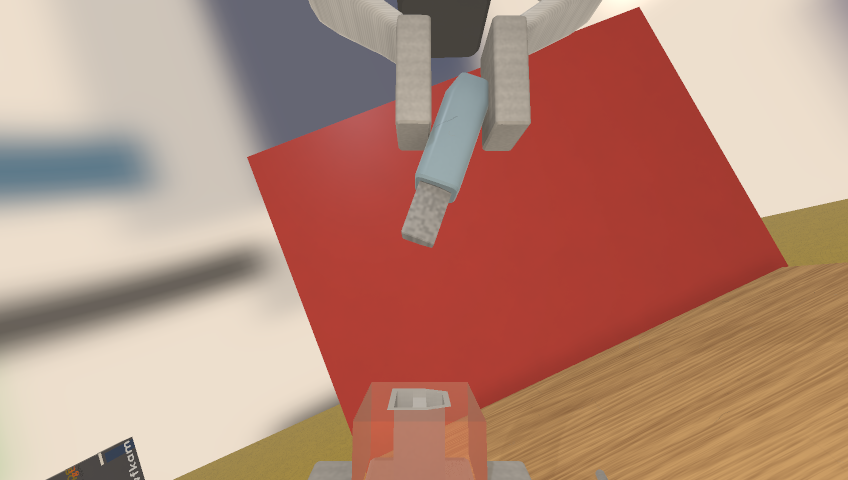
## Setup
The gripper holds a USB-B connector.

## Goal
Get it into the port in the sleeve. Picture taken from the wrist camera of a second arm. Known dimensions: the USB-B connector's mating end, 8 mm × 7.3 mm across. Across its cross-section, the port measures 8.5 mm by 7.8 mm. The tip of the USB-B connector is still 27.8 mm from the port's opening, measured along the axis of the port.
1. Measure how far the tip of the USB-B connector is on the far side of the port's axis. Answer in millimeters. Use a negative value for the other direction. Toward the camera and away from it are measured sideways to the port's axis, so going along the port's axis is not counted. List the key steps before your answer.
Tip at [417, 241], port at [419, 398]
Gap along the axis ≈ 27.8 mm
Pushed straight in, it lands at [417, 373]
Its miss has a component of 25.0 px away from the camera
Scale that way ≈ 1.56 px/mm
Offset = 25.0 / 1.56 = 16.0 mm
=> 16.0

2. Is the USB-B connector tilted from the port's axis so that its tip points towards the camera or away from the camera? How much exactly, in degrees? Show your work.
If it were straight, the USB-B connector would be seen about 97° from end-on
It's seen about 98° from end-on
Its rear end leans 98 - 97 = 1° away from the camera, so its tip points towards the camera
=> towards, 1°

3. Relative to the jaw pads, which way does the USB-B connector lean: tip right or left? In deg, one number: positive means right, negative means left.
-19

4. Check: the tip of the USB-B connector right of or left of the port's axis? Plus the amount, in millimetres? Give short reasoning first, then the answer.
Tip at [417, 241], port at [419, 398]
Gap along the axis ≈ 27.8 mm
Pushed straight in, it lands at [417, 373]
Its miss has a component of 2.5 px left
Scale that way ≈ 5.37 px/mm
Offset = 2.5 / 5.37 = 0.5 mm
=> left, 0.5 mm
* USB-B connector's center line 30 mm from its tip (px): [460, 119]
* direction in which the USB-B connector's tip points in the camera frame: [-0.33, 0.93, -0.14]
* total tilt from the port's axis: 19°
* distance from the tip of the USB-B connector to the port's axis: 16.0 mm
